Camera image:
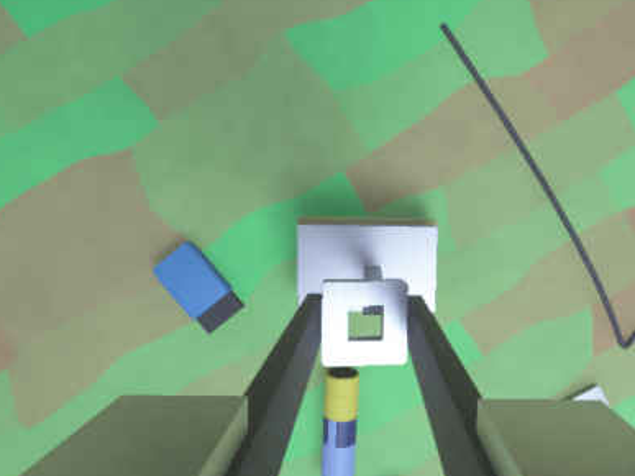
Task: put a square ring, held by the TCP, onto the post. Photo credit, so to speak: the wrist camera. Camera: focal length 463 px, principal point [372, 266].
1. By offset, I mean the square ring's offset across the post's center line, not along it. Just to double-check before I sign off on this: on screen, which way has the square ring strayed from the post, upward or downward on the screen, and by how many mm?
Downward, 2.0 mm

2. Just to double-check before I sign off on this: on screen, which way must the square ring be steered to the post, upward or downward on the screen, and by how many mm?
Upward, 2.0 mm

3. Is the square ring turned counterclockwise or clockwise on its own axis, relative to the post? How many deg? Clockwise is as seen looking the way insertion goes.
0°

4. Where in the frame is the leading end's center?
[363, 318]

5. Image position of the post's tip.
[374, 303]

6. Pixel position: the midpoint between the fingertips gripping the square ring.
[364, 318]

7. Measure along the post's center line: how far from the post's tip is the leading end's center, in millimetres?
Hard to tell when looking along the axis: roughly 0 to 14 mm. A side view would help.

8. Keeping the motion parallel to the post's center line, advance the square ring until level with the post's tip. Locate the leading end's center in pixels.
[363, 309]

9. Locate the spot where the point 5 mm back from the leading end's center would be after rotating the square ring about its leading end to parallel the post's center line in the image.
[363, 323]
